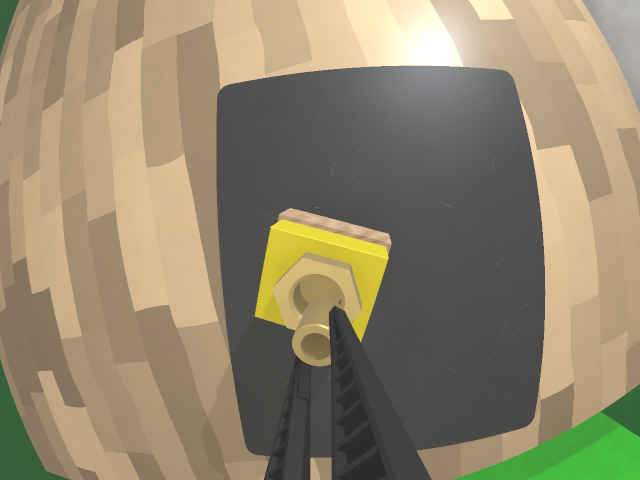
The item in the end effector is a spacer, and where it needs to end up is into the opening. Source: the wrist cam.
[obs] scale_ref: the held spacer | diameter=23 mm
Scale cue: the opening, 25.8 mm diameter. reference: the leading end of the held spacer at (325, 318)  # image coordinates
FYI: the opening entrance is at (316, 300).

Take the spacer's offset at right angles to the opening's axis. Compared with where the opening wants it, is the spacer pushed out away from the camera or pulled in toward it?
Pushed out
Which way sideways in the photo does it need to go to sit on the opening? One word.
left
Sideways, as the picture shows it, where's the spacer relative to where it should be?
Too far right
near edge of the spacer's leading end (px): (331, 299)
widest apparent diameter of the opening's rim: 50 px
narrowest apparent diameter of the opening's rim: 44 px
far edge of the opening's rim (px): (309, 321)
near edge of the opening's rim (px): (323, 279)
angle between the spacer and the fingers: 10°
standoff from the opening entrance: 0 mm
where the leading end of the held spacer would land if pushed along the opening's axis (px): (325, 318)
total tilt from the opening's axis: 0°
